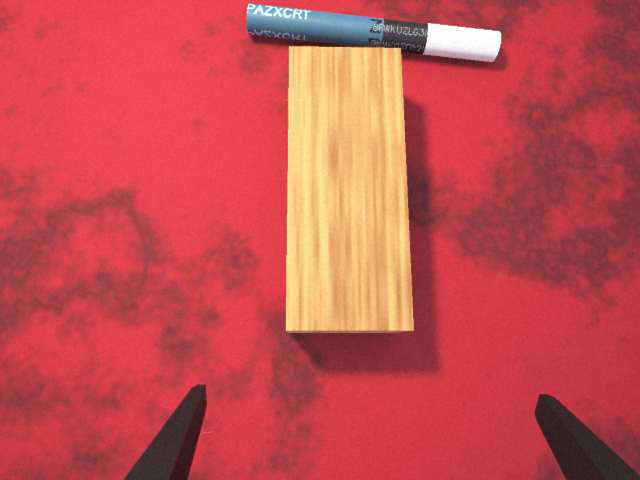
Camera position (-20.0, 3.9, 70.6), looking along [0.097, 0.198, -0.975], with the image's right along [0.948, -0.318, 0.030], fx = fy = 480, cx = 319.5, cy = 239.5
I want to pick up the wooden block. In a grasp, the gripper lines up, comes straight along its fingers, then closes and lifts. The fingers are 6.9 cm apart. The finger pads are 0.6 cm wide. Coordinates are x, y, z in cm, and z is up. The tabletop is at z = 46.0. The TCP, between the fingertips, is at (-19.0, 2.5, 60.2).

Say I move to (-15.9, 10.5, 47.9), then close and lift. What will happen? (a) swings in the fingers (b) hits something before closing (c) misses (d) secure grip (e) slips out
d

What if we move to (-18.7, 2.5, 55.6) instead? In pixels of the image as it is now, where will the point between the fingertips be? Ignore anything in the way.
(363, 379)

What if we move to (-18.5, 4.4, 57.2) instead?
(352, 313)

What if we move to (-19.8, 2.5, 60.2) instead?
(338, 411)

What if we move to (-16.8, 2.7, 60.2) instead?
(466, 351)

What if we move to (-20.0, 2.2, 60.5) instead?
(333, 429)

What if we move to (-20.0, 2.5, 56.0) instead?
(322, 395)

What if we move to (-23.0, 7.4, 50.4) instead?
(212, 290)

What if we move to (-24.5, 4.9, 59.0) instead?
(110, 367)
